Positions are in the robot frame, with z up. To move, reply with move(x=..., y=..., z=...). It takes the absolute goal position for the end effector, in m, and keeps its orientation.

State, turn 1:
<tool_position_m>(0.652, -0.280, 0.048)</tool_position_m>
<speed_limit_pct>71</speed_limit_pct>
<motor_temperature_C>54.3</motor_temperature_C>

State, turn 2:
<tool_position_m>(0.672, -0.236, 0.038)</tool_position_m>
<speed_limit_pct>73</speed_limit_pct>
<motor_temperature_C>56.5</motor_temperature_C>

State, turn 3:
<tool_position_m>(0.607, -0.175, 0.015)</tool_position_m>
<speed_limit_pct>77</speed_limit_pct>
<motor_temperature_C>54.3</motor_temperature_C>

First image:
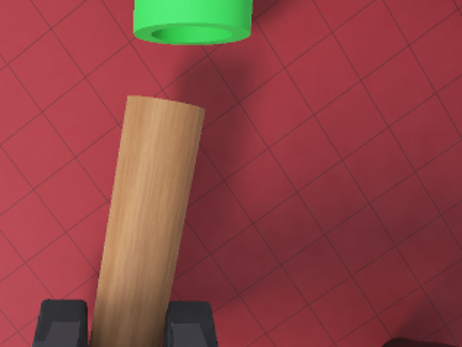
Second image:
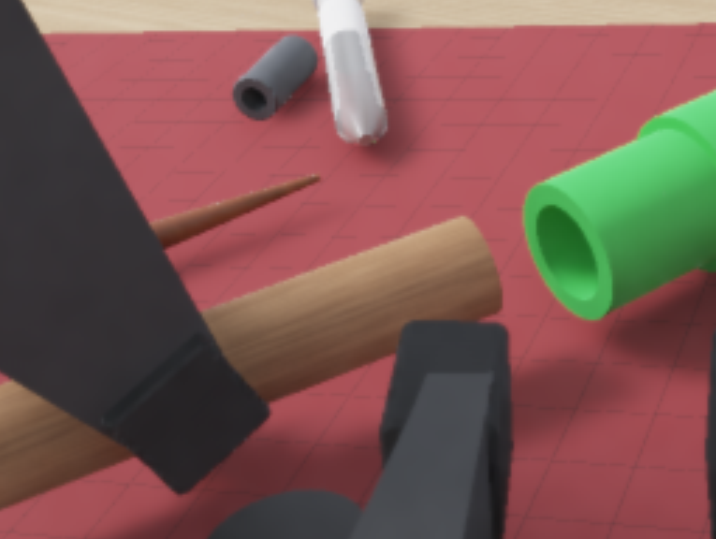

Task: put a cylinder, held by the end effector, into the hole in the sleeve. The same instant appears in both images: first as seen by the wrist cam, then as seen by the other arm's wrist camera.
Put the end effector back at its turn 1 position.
move(x=0.652, y=-0.280, z=0.048)
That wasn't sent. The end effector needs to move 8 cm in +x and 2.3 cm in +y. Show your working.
Now at (0.607, -0.175, 0.015)
Move by (0.080, 0.023, 0.000)
x: 0.607 + 0.080 = 0.687
y: -0.175 + 0.023 = -0.152
z: 0.015 + 0.000 = 0.015
So: move(x=0.687, y=-0.152, z=0.015)
